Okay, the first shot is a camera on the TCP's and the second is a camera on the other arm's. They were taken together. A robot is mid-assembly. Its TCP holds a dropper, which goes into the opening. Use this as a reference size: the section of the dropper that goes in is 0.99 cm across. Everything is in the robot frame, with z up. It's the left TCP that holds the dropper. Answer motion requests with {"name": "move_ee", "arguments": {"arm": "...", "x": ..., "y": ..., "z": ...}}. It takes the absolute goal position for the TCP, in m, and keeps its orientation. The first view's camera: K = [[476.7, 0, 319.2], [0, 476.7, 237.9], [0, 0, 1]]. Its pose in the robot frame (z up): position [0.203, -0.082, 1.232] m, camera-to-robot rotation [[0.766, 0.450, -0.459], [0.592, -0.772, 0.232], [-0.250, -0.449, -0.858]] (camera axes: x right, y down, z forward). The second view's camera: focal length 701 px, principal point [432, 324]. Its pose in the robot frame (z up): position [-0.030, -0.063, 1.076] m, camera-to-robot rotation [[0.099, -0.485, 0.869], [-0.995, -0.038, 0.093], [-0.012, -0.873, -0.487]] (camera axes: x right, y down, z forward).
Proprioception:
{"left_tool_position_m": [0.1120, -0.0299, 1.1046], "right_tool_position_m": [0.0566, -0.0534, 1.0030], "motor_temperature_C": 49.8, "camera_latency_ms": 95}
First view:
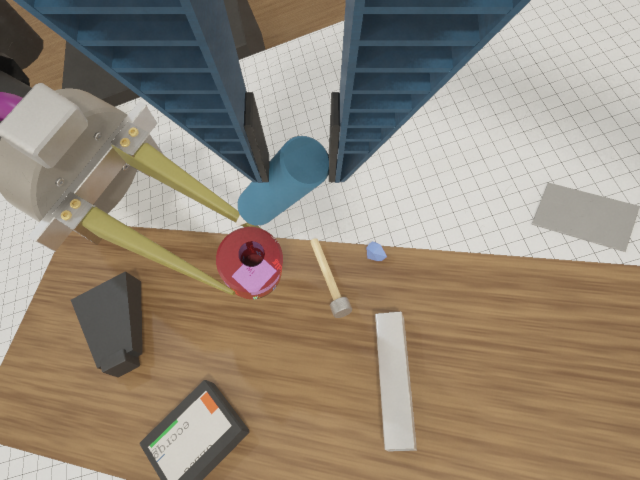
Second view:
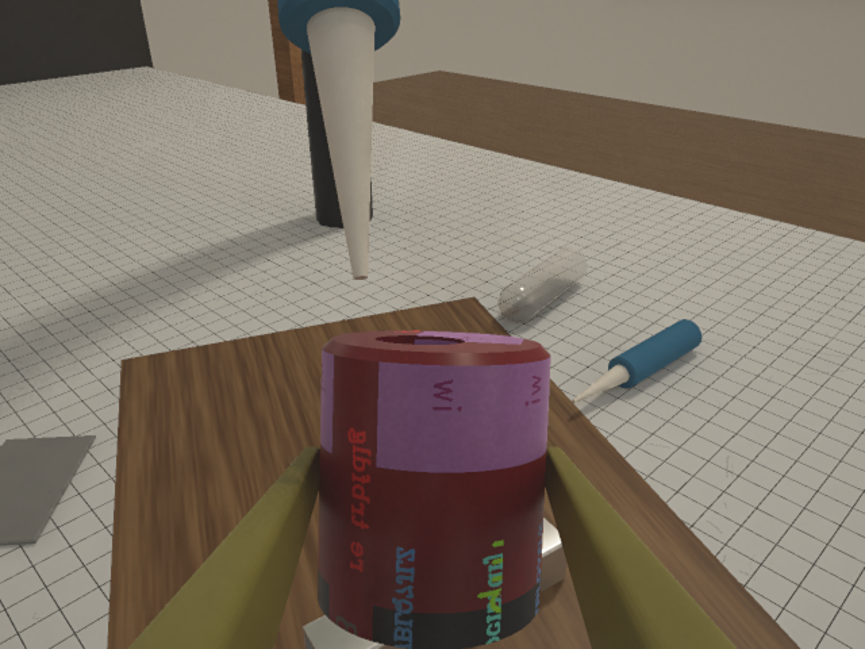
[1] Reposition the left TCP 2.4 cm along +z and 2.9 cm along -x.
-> {"name": "move_ee", "arguments": {"arm": "left", "x": 0.0830, "y": -0.0299, "z": 1.1286}}
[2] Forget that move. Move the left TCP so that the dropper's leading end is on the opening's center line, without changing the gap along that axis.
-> {"name": "move_ee", "arguments": {"arm": "left", "x": 0.1246, "y": -0.0367, "z": 1.0988}}
